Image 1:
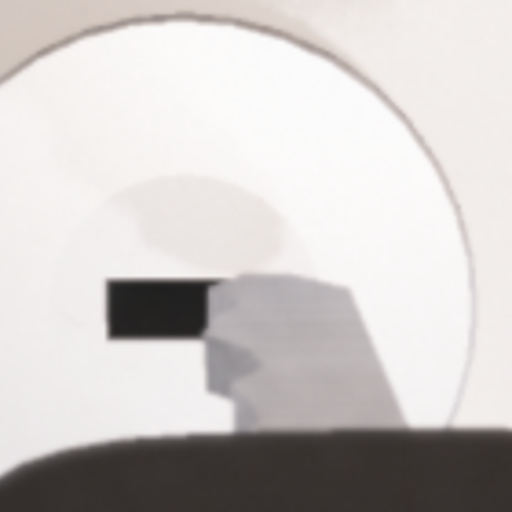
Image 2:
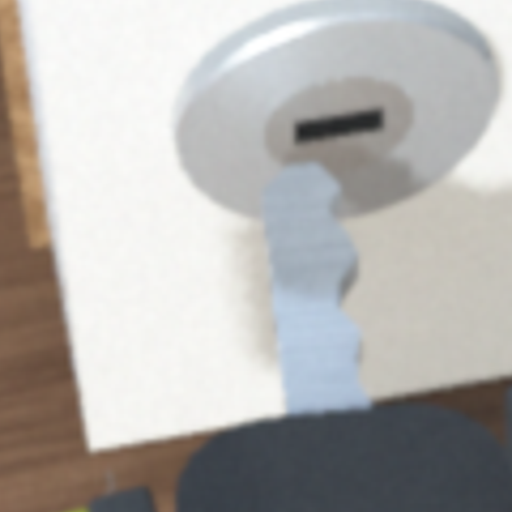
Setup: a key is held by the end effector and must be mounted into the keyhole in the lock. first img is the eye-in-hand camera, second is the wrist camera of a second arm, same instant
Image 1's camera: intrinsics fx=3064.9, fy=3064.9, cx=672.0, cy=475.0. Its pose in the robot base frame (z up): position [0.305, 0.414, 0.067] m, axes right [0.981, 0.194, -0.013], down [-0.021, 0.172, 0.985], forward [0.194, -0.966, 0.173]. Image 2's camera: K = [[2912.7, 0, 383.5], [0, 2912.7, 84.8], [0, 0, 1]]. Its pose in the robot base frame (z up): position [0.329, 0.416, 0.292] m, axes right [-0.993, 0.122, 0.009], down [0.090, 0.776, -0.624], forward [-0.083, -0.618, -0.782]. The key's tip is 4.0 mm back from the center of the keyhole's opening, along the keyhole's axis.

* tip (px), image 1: (265, 300)
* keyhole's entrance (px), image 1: (187, 309)
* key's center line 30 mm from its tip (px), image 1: (323, 481)
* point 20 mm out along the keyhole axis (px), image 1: (163, 363)
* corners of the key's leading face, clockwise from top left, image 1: (242, 273), (289, 272), (289, 326), (242, 327)
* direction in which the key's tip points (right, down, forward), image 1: [-0.20, -0.30, 0.93]
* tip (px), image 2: (303, 174)
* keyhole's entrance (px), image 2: (339, 125)
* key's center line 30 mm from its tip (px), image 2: (336, 435)
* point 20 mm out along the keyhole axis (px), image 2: (386, 306)
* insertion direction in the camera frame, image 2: [-0.21, -0.76, 0.61]
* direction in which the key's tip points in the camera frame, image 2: [-0.11, -0.69, 0.72]
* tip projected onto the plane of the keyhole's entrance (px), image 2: (294, 139)
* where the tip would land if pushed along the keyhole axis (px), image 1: (268, 290)

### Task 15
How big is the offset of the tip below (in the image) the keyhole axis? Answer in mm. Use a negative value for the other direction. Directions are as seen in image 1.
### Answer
-0.9

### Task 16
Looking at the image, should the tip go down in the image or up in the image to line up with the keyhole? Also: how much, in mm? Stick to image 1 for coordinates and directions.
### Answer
down, 0.9 mm

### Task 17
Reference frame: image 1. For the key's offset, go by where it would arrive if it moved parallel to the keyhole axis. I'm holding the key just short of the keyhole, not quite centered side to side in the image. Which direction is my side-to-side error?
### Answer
Rightward.

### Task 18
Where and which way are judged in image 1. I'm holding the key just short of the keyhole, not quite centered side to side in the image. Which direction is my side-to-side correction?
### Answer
Leftward.

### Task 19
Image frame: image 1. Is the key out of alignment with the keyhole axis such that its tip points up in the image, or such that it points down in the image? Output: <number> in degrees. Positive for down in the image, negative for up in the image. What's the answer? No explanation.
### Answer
-8

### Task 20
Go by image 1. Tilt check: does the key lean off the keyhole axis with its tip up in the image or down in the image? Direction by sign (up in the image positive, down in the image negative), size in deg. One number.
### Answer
8

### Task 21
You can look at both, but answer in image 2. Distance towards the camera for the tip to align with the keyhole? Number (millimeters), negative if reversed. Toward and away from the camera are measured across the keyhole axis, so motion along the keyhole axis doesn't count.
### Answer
0.4

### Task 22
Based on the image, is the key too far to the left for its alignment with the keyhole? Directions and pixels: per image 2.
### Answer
Yes
